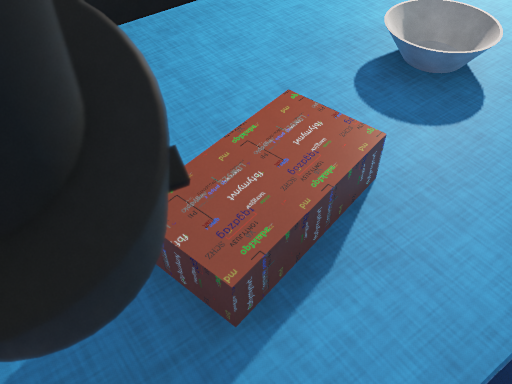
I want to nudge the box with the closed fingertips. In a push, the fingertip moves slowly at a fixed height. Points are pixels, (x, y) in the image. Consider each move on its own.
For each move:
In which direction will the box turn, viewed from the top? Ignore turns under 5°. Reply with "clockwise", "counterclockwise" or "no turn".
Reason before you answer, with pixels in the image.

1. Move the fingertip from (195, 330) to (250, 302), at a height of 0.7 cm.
Center of mass: (265, 191)
Looking along the push, its line passes 8.1 cm right of the center of mass.
Pushing on the right turns it counterclockwise.
Answer: counterclockwise

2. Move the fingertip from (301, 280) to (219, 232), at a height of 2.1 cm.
Center of mass: (265, 191)
Looking along the push, its line passes 5.6 cm left of the center of mass.
Pushing on the left turns it clockwise.
Answer: clockwise

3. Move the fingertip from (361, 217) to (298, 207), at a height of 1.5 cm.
Center of mass: (265, 191)
The line of the push goes through the center of mass.
That leaves almost no lever to turn it.
Answer: no turn

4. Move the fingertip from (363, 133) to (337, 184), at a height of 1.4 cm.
Center of mass: (265, 191)
Looking along the push, its line passes 5.2 cm left of the center of mass.
Pushing on the left turns it clockwise.
Answer: clockwise

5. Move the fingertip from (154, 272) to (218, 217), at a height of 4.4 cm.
Center of mass: (265, 191)
Looking along the push, its line passes 0.3 cm left of the center of mass.
That leaves almost no lever to turn it.
Answer: no turn

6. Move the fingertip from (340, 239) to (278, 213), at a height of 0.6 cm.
Center of mass: (265, 191)
The line of the push goes through the center of mass.
That leaves almost no lever to turn it.
Answer: no turn
